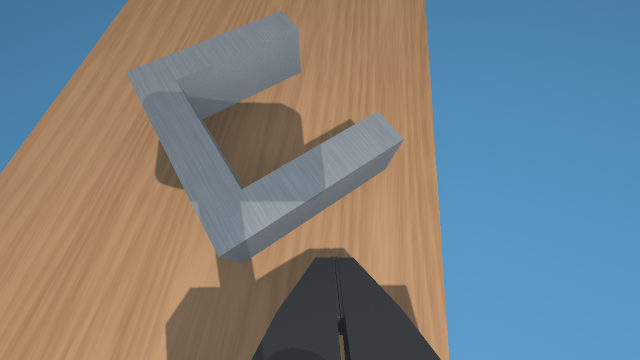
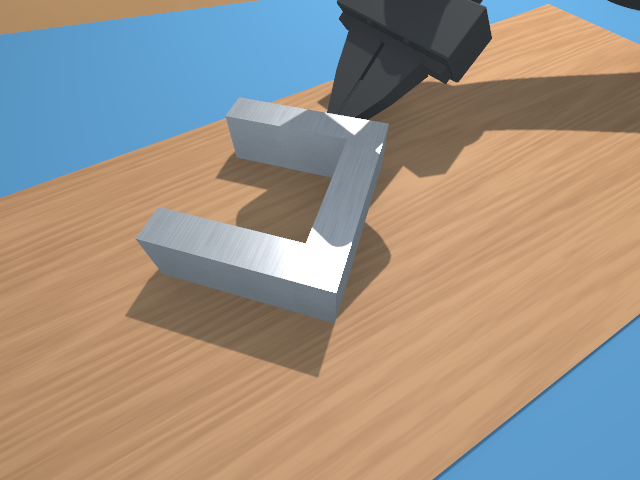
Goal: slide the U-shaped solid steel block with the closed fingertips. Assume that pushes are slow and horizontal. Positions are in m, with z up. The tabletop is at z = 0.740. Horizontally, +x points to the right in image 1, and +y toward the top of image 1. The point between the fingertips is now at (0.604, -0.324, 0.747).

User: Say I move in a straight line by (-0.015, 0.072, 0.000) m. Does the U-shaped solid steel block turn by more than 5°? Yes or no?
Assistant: Yes
